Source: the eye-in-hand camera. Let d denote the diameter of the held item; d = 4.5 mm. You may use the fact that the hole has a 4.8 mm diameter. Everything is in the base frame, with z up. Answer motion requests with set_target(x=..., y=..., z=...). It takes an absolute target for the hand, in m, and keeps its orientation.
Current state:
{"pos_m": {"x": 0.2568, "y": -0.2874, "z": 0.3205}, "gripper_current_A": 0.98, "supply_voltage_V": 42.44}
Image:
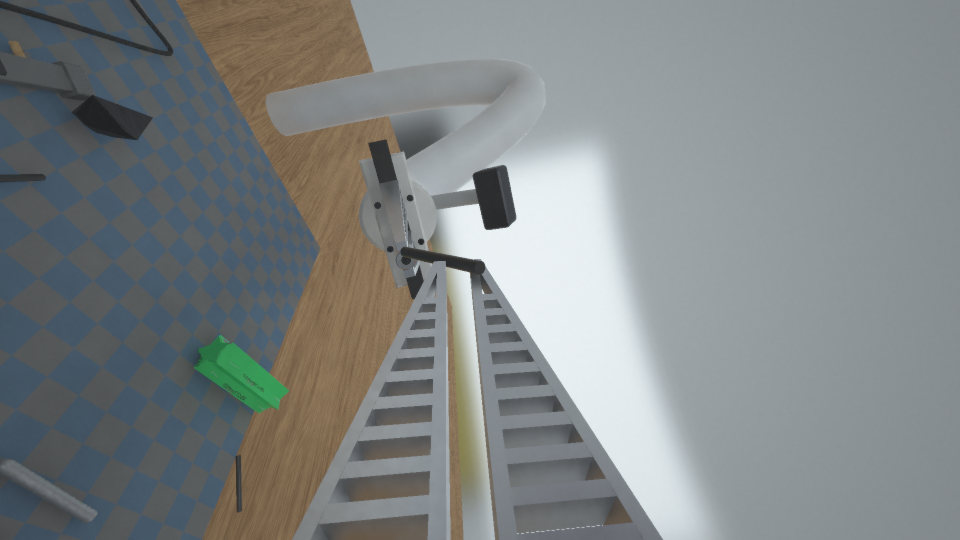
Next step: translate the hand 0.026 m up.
set_target(x=0.2568, y=-0.2874, z=0.3465)
